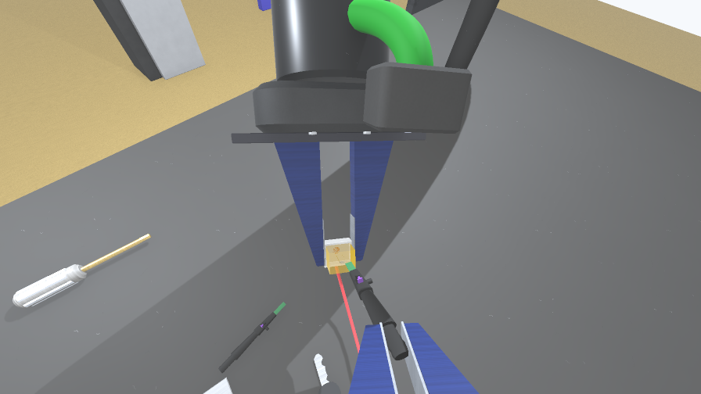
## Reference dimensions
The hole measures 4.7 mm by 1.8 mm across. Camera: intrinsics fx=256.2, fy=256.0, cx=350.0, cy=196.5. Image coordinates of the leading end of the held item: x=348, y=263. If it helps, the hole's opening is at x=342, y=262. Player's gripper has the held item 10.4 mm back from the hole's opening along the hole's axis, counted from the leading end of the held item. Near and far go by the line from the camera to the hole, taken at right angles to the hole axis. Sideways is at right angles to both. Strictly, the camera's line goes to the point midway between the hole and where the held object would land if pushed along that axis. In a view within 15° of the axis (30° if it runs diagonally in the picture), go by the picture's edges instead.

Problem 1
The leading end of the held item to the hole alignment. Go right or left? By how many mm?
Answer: 2.9 mm left
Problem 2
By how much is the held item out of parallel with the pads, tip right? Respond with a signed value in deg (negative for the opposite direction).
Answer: -12.3
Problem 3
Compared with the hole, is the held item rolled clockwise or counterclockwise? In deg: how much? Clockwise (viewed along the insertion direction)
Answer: Hard to tell from this view: somewhere between 21.0 degrees clockwise and 20.0 degrees counterclockwise. I'd look again from closer, or from another side.
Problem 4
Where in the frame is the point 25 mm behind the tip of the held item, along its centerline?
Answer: x=358, y=281
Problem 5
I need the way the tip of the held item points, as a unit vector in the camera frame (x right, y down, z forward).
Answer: [-0.24, -0.15, 0.96]
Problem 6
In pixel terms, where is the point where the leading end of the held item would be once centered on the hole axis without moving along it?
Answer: x=346, y=268
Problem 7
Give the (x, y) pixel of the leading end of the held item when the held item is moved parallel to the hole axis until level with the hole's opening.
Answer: x=344, y=257
